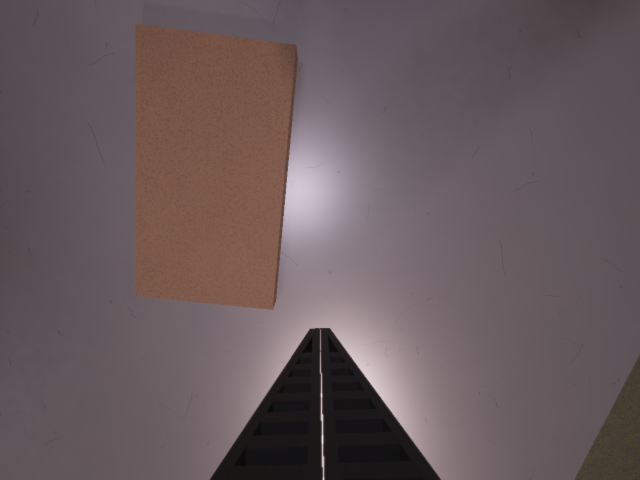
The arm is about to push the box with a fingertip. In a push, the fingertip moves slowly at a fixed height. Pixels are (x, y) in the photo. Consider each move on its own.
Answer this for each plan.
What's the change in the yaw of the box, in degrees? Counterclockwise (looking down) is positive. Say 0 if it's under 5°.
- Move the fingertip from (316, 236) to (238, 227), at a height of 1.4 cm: -14
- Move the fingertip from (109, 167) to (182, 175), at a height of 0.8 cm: 0
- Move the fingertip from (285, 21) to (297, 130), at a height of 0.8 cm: -18
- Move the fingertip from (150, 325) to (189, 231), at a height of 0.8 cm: 0
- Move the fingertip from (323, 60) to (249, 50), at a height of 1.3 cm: 14
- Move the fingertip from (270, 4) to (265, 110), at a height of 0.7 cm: -8
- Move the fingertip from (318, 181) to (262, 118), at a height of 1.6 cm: 14
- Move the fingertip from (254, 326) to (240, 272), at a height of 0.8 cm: 0
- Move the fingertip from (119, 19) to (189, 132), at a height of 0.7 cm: -15
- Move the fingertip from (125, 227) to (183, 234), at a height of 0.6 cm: 15
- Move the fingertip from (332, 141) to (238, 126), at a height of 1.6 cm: 17
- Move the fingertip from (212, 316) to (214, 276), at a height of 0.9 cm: 0
